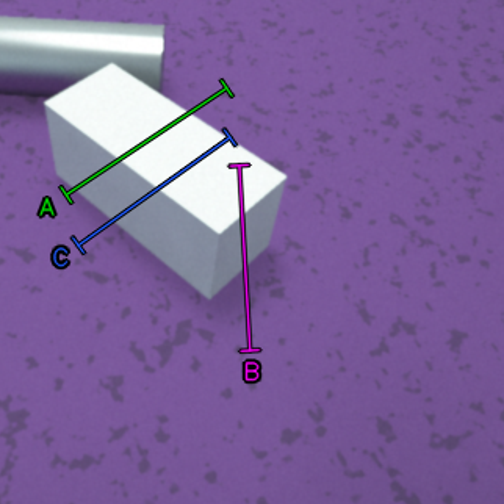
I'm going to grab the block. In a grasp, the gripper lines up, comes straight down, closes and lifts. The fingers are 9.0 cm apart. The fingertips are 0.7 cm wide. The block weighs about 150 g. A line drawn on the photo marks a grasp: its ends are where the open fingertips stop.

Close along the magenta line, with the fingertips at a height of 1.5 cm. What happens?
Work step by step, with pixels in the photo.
Open fingertips: (250, 350) and (239, 165)
Way in: clear.
The fingers overlap it by 2.9 cm from their tips.
They meet a corner or a slope.
That's too steep for friction to hold.
Answer: It slips out as the fingers close.
